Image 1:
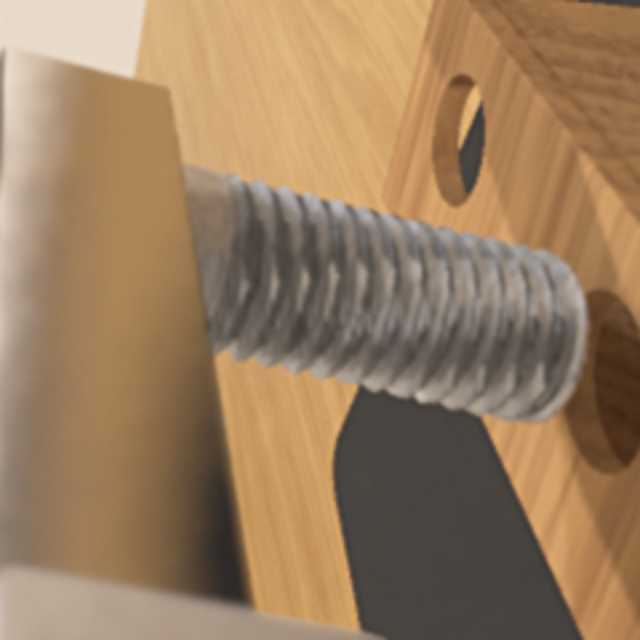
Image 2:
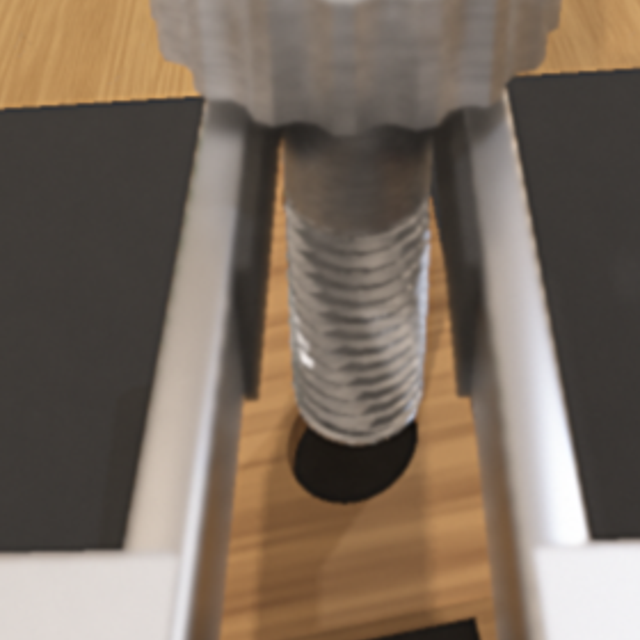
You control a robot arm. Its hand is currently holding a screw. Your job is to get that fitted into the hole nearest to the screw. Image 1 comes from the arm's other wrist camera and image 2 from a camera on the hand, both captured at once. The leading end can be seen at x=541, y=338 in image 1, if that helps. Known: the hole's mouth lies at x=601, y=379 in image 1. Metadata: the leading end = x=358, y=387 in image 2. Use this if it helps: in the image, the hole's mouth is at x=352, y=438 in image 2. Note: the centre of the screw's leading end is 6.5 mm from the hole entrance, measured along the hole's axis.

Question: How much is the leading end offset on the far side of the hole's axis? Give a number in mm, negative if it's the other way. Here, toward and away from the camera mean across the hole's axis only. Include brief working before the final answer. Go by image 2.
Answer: Image 2: leading end at x=358, y=387, hole at x=352, y=438
Image 1: leading end at x=541, y=338, hole at x=601, y=379
Let g be the gap along the axis, d the offset away from image 2's camera, and s the offset to the right in image 2
s ≈ 2.9 mm
In image 2 it looks 6.2 mm out along the axis: 0.58 g + 0.82 d - 0.01 s = 6.2
In image 1 it looks 6.3 mm out along the axis: 0.88 g + 0.41 d - 0.23 s = 6.3
Solving: g = 6.5 mm, d = 3.0 mm
=> 3.0

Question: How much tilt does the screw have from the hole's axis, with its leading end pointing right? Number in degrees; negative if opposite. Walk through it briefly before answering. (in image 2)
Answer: Leading end at x=358, y=387
50 mm back along its center line: x=357, y=135
If it were straight, that would be at x=286, y=141
The difference has a component of 69.1 px right
At about 7.81 px/mm, that's 69.1 / 7.81 = 8.8 mm
Its tail end leans asin(8.8 / 50) = 10° that way, so its leading end points left
=> -10

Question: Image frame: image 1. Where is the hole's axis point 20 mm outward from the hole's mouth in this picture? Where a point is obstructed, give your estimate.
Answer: x=431, y=367

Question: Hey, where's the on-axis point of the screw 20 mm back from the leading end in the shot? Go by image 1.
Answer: x=382, y=301

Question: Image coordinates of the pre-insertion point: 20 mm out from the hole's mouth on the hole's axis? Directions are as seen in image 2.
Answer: x=326, y=352

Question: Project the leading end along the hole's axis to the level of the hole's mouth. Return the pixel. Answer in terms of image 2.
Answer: x=365, y=413

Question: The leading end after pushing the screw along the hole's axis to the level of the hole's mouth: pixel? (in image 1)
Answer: x=595, y=342

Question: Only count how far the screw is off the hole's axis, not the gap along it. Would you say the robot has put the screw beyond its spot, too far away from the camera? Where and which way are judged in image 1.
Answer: Yes

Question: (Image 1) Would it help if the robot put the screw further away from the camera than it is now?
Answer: No
